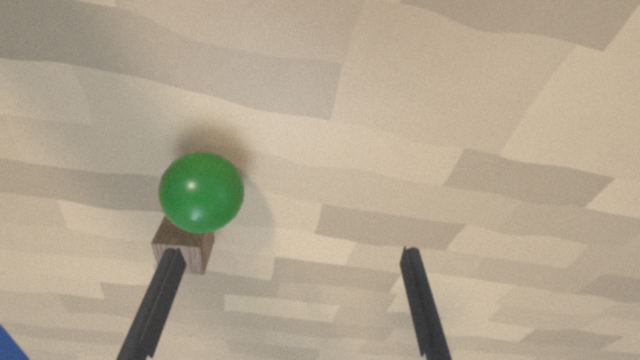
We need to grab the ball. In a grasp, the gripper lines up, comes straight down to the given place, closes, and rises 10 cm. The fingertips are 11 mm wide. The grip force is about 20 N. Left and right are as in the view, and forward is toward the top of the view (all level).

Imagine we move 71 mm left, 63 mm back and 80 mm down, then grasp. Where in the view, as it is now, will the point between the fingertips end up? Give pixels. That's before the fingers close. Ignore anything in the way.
[204, 219]

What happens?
A finger catches its edge, and pushes it aside.
